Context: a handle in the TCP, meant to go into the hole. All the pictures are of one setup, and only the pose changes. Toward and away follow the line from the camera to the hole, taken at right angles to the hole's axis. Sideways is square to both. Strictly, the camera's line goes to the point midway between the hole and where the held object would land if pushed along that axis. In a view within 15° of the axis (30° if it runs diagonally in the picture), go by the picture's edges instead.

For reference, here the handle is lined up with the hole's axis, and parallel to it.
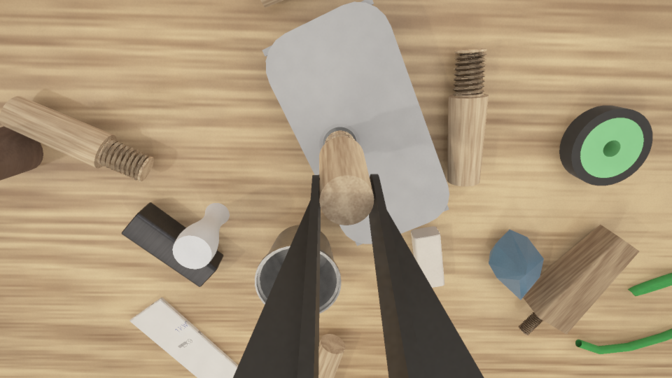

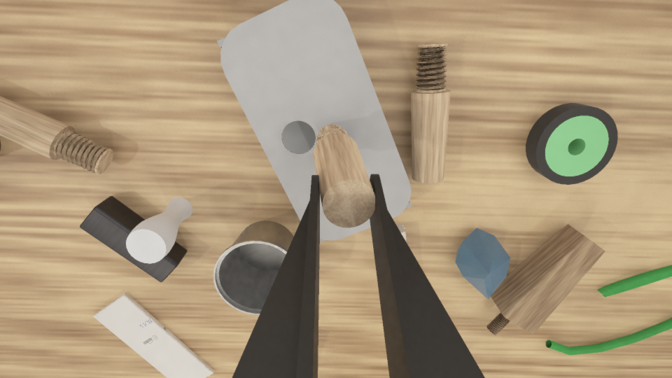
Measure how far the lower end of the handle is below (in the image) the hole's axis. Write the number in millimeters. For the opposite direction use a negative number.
0
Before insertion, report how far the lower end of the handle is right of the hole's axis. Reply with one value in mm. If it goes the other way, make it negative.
17

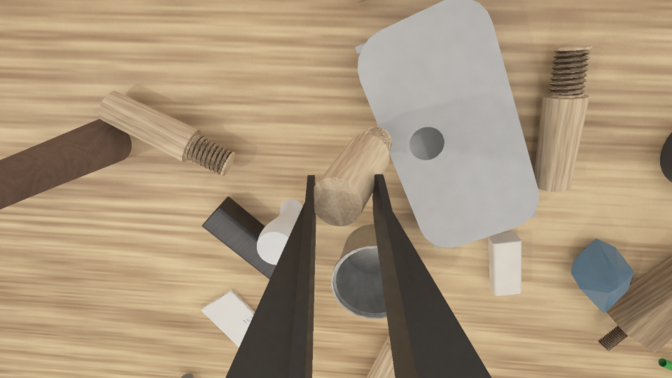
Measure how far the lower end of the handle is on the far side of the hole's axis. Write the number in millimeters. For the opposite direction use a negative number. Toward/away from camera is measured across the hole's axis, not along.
-11
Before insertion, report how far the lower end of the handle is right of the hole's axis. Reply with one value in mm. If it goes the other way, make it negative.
-23

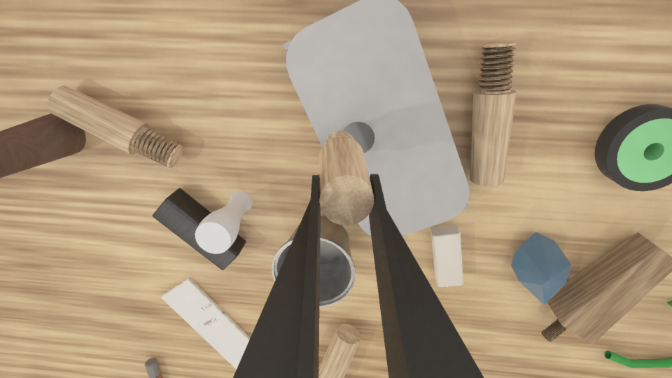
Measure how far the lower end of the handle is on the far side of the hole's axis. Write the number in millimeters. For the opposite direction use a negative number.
4
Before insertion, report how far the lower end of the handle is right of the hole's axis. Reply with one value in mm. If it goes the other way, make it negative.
-8
